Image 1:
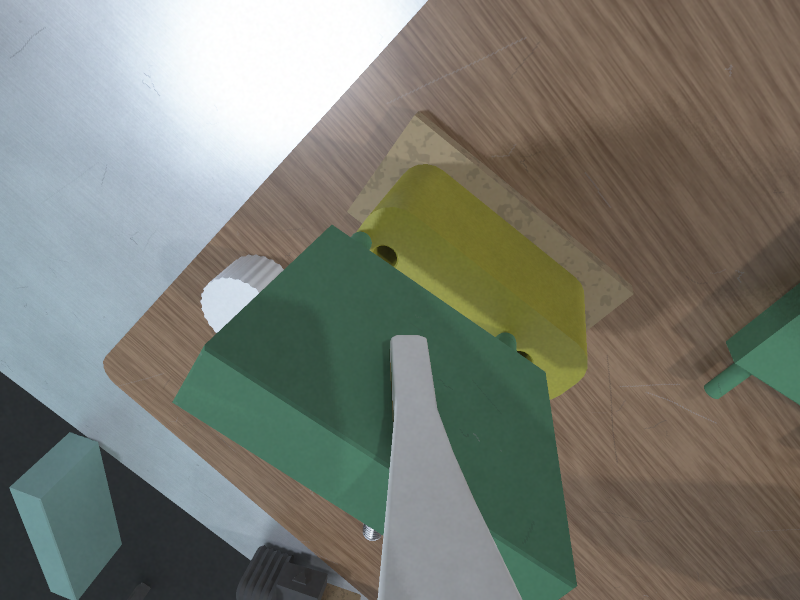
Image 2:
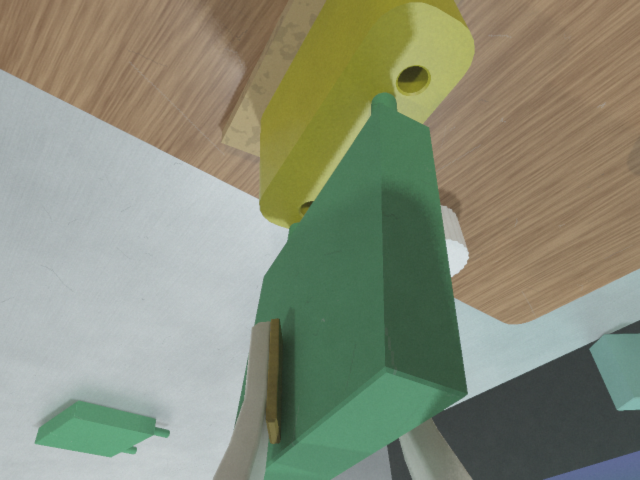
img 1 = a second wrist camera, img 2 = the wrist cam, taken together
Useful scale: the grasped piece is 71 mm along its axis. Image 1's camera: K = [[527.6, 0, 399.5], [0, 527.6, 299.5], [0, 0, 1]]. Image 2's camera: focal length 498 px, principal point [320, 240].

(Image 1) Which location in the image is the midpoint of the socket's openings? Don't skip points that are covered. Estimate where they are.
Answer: [452, 311]

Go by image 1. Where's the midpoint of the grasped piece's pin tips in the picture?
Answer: [434, 292]

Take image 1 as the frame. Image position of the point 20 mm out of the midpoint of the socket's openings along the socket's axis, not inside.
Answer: [437, 356]

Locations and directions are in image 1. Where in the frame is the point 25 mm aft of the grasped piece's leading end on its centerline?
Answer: [421, 337]

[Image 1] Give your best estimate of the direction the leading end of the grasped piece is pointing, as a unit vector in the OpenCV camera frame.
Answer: [0.17, -0.40, 0.90]

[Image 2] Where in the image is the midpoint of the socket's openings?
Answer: [356, 153]

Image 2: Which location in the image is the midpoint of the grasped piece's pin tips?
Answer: [336, 173]

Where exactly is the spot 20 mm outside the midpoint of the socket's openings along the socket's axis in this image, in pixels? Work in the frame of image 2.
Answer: [367, 214]

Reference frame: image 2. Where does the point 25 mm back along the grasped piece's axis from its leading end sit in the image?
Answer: [330, 245]

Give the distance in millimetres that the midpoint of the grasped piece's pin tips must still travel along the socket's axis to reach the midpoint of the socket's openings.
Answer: 1 mm

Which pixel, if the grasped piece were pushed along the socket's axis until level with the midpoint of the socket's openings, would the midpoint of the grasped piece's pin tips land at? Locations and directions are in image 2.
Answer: [336, 171]

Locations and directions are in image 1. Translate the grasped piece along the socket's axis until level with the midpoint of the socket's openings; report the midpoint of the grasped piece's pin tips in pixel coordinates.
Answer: [435, 290]

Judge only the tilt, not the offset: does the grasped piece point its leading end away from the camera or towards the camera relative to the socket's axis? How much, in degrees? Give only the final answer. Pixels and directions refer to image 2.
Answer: 6 degrees away

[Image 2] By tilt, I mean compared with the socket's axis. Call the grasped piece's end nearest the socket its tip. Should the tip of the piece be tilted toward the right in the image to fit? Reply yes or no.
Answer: no

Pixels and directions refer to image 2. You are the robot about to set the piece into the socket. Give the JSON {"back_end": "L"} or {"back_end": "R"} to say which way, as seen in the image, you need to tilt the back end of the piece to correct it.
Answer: {"back_end": "R"}

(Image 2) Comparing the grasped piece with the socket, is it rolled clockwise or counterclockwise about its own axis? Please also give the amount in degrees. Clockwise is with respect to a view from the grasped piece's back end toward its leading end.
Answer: 3 degrees counterclockwise

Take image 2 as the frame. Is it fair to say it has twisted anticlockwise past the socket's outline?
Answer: Yes

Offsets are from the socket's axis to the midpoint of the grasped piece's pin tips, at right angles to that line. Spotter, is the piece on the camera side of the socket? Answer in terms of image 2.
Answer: No

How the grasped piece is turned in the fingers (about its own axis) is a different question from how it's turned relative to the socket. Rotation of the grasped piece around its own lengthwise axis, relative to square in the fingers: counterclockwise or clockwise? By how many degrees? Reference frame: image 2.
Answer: 29 degrees clockwise

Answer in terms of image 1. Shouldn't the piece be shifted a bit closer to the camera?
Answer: No

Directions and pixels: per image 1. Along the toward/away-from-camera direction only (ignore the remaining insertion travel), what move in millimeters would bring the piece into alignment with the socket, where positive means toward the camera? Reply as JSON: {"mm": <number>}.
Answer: {"mm": -4}
